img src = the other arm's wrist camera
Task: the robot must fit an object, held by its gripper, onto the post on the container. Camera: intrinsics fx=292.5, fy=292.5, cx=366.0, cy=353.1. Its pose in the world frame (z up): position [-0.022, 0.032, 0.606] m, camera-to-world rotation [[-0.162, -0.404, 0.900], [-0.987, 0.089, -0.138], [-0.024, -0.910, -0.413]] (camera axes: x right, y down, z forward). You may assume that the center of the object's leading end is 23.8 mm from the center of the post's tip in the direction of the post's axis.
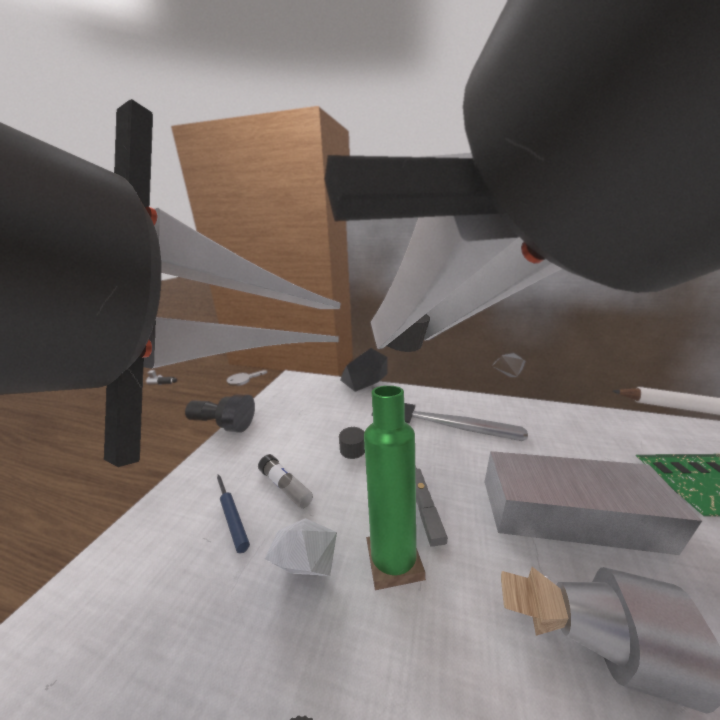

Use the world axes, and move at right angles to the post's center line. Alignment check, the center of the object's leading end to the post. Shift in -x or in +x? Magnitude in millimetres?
10 mm -x
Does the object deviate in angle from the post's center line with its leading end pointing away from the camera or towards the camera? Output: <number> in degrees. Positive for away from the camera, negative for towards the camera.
15.4
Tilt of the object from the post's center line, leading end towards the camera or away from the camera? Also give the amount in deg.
15.4° away
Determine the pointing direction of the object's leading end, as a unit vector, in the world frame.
[0.14, 0.17, -0.98]
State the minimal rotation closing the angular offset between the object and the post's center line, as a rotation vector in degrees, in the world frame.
[-10, 18, 2]
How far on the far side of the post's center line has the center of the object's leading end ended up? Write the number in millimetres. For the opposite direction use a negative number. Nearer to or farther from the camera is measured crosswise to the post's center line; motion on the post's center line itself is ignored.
12
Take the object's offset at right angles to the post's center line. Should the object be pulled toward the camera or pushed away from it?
pulled
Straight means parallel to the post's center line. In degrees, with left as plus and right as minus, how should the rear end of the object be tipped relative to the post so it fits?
+14.0°
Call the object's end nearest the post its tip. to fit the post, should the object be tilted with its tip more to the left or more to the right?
right
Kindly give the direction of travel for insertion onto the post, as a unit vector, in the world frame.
[-0.18, 0.00, -0.98]
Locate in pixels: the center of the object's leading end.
(400, 340)
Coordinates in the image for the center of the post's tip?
(387, 390)
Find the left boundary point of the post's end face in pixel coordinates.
(371, 391)
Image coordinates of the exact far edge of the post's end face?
(387, 385)
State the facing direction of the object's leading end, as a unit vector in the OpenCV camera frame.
[-0.17, 0.85, 0.50]
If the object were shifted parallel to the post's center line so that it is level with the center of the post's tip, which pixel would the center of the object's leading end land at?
(401, 382)
